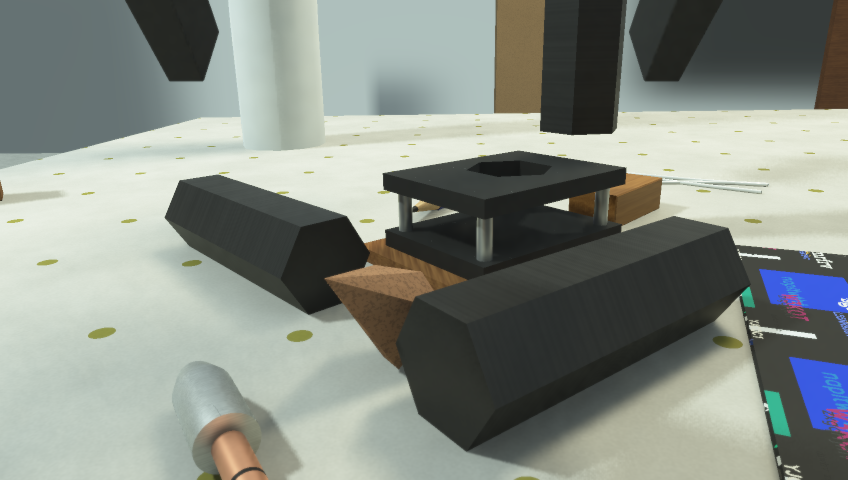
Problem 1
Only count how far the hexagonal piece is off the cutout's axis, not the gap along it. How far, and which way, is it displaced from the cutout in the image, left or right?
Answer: 24.8 mm right

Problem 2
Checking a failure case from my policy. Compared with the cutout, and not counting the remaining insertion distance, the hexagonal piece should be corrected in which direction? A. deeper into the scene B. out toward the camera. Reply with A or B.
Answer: B

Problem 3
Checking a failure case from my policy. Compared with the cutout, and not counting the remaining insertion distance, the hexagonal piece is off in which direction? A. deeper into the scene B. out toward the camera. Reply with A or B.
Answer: A
